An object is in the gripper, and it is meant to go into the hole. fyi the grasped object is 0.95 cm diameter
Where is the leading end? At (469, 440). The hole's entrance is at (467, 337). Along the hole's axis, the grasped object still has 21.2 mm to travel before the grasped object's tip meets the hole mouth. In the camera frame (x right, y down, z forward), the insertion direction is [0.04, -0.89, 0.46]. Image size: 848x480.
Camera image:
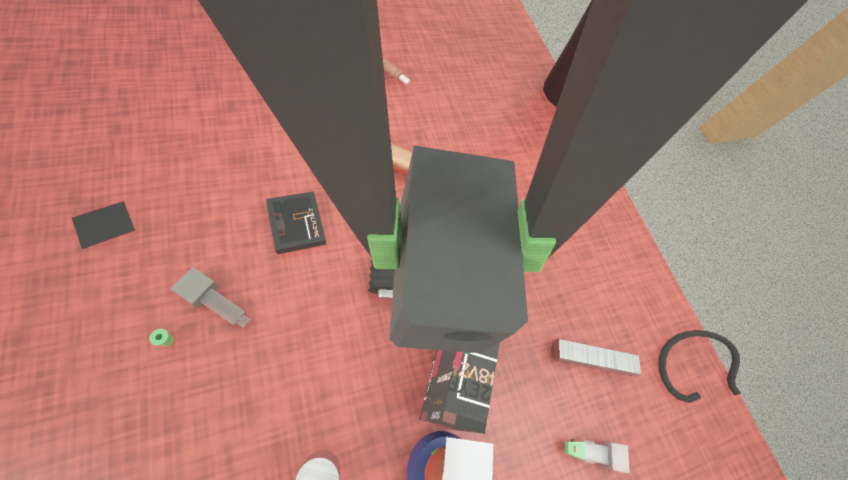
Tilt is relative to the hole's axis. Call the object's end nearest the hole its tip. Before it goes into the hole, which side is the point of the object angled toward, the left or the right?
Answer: It's angled toward the right.
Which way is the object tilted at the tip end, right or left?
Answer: Right
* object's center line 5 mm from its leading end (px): (468, 468)
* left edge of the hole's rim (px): (443, 337)
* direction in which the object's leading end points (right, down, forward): [0.12, -0.88, 0.46]
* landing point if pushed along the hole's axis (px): (468, 337)
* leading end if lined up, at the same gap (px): (468, 440)
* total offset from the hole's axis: 1 mm
